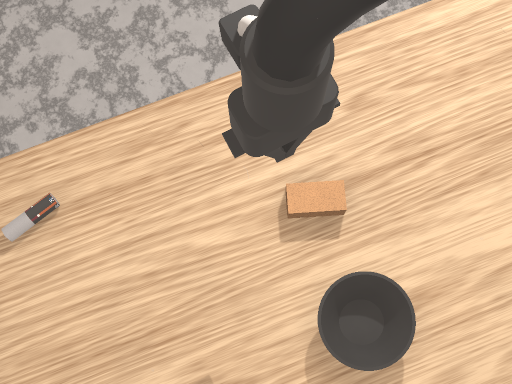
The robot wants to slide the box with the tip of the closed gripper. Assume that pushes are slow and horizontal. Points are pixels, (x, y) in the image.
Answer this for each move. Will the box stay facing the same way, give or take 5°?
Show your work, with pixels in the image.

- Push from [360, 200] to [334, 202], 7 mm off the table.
Center of mass: [315, 199]
Looking along the push, its line passes 3 mm left of the center of mass.
That leaves almost no lever to turn it.
Answer: Yes.
